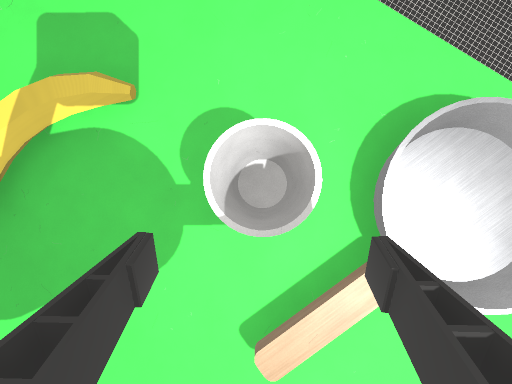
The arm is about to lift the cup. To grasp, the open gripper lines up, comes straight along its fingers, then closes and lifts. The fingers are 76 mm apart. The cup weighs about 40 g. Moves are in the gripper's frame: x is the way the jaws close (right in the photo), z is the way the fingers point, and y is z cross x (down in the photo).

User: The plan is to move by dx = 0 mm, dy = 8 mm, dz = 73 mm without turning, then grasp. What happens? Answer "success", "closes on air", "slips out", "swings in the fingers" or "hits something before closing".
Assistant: success
